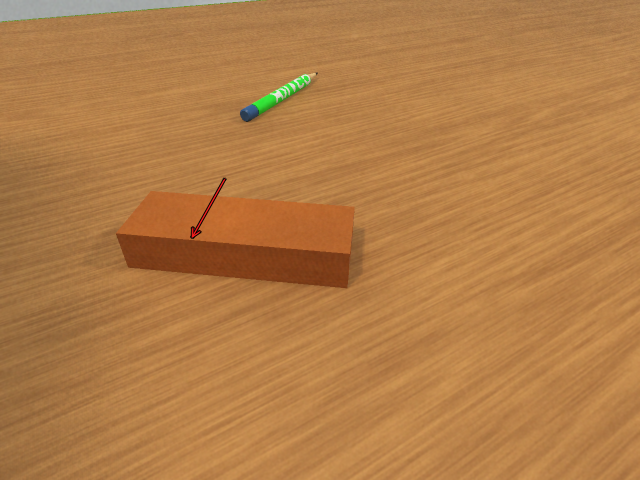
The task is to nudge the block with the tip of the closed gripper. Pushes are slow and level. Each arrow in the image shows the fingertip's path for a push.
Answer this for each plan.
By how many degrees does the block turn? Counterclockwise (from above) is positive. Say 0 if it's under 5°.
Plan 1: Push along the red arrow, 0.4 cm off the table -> 25
